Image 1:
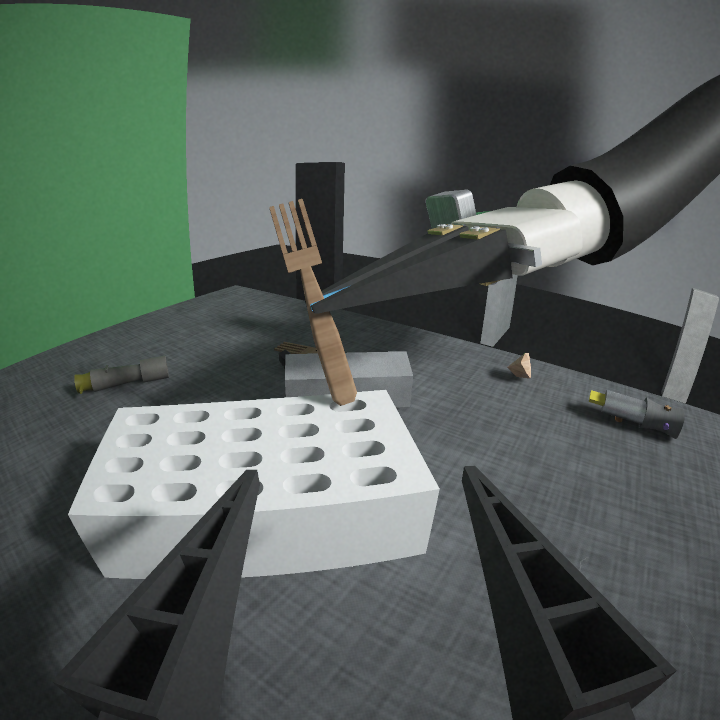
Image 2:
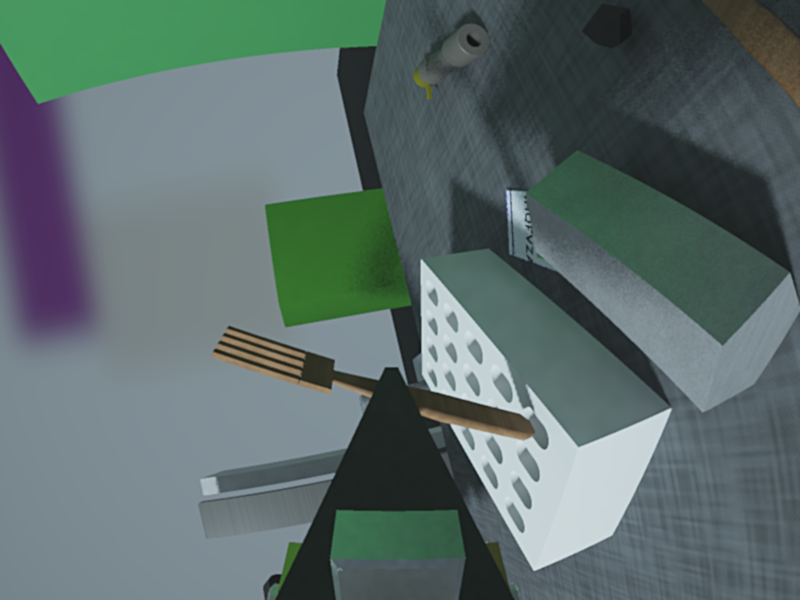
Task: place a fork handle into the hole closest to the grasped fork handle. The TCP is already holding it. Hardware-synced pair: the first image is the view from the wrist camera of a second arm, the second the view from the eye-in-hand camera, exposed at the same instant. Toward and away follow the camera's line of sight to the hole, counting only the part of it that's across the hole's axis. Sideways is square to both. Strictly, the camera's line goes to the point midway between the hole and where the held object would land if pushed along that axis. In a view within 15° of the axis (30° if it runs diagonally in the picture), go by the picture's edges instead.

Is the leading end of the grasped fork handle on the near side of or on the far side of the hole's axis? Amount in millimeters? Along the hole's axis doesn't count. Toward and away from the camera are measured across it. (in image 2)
0.7 mm to the far side
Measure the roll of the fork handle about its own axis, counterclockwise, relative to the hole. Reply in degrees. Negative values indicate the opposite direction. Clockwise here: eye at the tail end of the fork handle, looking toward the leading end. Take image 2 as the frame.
3.9
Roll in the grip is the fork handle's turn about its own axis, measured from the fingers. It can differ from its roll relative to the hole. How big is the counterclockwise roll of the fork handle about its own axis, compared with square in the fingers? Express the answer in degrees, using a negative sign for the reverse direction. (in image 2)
-4.3
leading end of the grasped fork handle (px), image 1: [347, 403]
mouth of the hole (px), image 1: [348, 405]
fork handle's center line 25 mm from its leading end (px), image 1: [333, 358]
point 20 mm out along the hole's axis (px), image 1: [348, 372]
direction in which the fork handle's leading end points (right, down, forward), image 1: [0.29, 0.95, 0.08]
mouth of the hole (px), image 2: [535, 427]
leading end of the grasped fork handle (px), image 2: [530, 428]
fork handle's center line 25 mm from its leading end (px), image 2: [470, 414]
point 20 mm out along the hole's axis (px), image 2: [486, 442]
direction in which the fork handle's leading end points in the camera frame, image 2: [0.93, 0.31, 0.19]
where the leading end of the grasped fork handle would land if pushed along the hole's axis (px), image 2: [534, 427]
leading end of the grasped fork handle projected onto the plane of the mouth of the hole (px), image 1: [347, 405]
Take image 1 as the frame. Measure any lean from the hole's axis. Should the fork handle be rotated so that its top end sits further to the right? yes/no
yes
